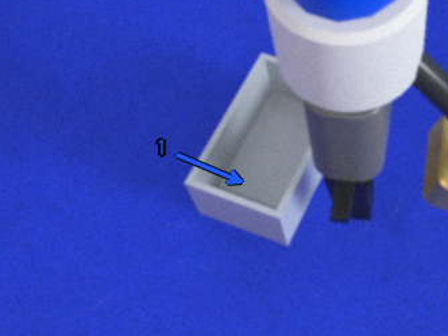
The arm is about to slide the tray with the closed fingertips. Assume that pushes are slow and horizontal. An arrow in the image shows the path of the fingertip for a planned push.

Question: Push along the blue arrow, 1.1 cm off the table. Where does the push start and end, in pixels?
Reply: From [178, 155] to [240, 181]

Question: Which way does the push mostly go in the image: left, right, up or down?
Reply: right

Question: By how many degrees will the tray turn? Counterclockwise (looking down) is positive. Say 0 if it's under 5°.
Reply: 21
